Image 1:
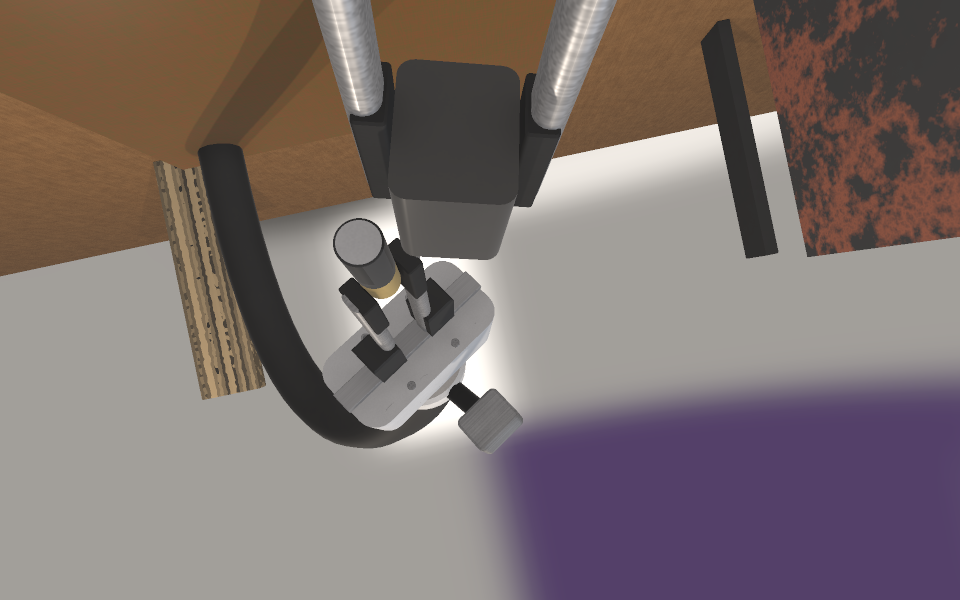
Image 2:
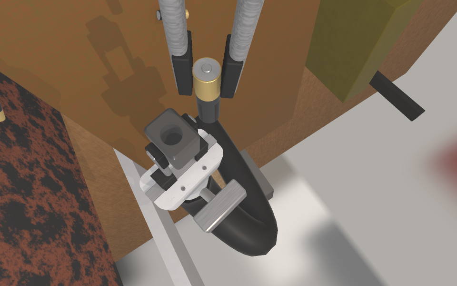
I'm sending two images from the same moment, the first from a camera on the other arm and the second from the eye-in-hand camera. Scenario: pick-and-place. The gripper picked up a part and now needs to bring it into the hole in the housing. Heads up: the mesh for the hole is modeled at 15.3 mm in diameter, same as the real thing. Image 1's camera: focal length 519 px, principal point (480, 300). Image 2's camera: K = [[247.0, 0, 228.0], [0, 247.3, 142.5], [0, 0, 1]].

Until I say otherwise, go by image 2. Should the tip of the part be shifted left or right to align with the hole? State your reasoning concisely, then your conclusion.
Leading end at (209, 113), hole at (171, 134)
Gap along the axis ≈ 6.9 mm
Pushed straight in, it lands at (208, 117)
Its miss has a component of 39.1 px right
Scale that way ≈ 1.47 px/mm
Offset = 39.1 / 1.47 = 26.6 mm
Final answer: left

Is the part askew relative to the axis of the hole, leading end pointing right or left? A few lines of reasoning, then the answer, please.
Leading end at (209, 113)
50 mm back along its center line: (206, 69)
If it were straight, that would be at (212, 72)
The difference has a component of 5.1 px left
At about 2.07 px/mm, that's 5.1 / 2.07 = 2.5 mm
Its tail end leans asin(2.5 / 50) = 3° that way, so its leading end points right
Final answer: right

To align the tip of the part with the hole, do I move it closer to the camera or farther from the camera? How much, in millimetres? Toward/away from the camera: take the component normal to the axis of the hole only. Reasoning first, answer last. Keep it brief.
Image 2: leading end at (209, 113), hole at (171, 134)
Image 1: leading end at (358, 242), hole at (456, 208)
Let g be the gap along the axis, d the offset away from image 2's camera, and s the offset to the right in image 2
s ≈ 26.6 mm
In image 2 it looks 5.1 mm out along the axis: 0.33 g + 0.92 d - 0.22 s = 5.1
In image 1 it looks 11.3 mm out along the axis: 0.4 g - 0.72 d + 0.57 s = 11.3
Solving: g = 7.2 mm, d = 9.3 mm
Final answer: closer, 9.3 mm

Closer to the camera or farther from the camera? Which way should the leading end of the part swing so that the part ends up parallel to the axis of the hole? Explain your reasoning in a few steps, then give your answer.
If it were straight, the part would be seen about 23° from end-on
It's seen about 25° from end-on
Its tail end leans 25 - 23 = 2° farther from the camera, so its leading end points closer to the camera
Final answer: farther
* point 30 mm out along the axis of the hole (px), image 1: (454, 245)
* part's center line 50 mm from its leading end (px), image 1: (381, 280)
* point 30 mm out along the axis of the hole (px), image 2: (165, 117)
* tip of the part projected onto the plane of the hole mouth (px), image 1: (354, 233)

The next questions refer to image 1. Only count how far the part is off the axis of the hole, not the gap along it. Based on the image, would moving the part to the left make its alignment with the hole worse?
Yes

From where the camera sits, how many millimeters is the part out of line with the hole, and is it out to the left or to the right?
28.0 mm, to the left
